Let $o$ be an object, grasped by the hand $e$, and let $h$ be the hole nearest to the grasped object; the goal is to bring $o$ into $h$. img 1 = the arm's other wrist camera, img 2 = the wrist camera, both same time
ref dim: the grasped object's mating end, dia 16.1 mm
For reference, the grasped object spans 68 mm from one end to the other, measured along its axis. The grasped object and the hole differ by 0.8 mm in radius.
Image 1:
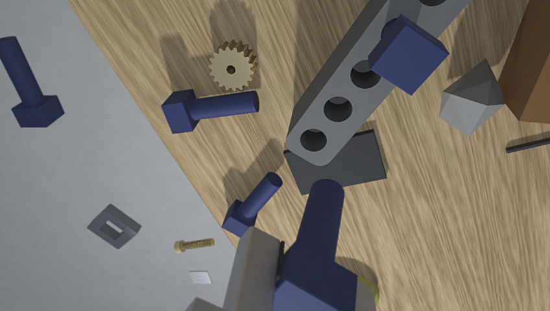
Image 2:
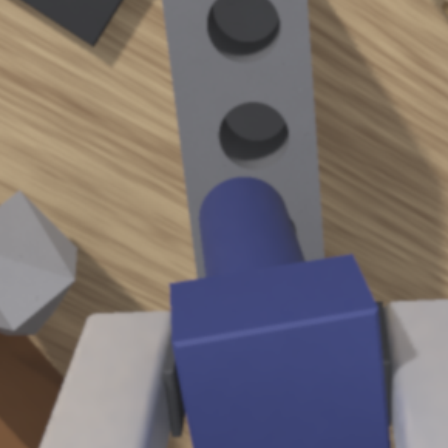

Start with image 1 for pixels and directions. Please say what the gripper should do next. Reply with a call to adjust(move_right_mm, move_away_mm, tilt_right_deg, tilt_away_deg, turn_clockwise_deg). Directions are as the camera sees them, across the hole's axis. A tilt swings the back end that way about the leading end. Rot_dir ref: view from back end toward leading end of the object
adjust(3.7, -5.3, 5, 4, 0)
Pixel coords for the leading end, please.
(327, 193)
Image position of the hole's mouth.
(337, 109)
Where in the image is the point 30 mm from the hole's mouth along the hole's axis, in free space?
(337, 134)
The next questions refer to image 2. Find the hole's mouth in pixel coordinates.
(254, 136)
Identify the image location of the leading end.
(243, 218)
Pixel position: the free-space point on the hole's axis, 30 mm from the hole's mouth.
(251, 173)
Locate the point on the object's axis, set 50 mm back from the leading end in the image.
(273, 345)
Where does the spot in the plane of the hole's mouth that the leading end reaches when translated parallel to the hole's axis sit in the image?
(252, 111)
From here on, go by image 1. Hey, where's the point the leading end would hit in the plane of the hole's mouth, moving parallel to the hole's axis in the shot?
(331, 116)
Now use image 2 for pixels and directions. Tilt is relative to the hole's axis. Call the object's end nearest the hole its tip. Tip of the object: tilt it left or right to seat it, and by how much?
Right by 6°
